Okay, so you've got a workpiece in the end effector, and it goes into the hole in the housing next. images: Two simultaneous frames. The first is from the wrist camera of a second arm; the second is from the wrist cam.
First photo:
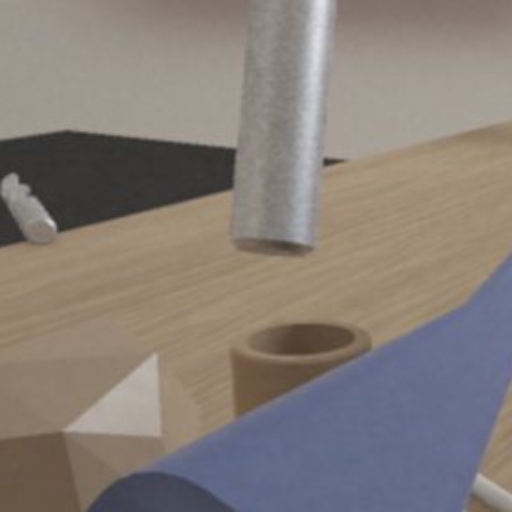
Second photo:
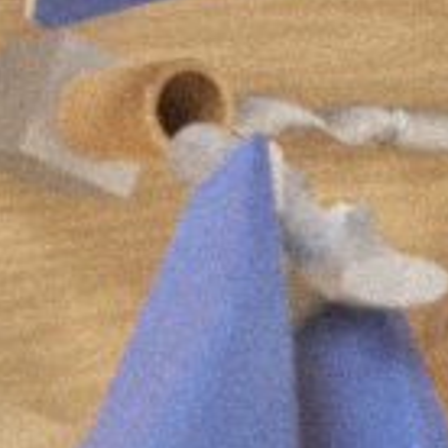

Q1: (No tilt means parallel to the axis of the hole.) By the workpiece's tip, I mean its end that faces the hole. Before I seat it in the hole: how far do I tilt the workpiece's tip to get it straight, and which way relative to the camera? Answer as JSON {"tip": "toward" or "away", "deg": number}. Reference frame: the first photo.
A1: {"tip": "away", "deg": 20}

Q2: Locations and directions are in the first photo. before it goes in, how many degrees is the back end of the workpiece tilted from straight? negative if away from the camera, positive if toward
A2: -20°

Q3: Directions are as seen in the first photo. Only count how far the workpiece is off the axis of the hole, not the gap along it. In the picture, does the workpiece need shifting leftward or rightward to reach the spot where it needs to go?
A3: It needs shifting rightward.

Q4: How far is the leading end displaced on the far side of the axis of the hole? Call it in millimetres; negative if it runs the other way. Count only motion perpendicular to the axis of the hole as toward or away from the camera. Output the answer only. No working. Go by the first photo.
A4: 8.1

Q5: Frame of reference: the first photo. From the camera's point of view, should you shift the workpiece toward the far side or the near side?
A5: The near side
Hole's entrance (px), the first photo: (301, 338)
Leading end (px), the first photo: (272, 252)
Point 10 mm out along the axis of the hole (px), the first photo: (297, 260)
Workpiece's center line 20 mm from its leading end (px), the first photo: (285, 96)
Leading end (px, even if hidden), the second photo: (199, 156)
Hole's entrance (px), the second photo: (191, 109)
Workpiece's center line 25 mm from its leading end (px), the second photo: (233, 178)
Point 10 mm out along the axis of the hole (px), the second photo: (224, 107)
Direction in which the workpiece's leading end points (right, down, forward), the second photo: [-0.23, -0.10, 0.97]
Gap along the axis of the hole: 9.1 mm
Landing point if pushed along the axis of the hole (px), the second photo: (169, 156)
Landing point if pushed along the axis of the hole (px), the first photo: (276, 321)

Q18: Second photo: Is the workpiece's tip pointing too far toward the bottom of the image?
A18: No

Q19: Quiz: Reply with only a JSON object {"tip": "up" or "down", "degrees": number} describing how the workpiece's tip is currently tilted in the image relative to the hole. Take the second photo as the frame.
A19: {"tip": "up", "degrees": 6}

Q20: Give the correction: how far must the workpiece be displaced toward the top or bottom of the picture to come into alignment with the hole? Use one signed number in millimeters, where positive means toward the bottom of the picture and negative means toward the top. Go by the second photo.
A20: -7.4 mm

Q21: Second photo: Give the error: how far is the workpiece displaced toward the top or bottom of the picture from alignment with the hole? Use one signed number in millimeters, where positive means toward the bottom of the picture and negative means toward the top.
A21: +7.4 mm
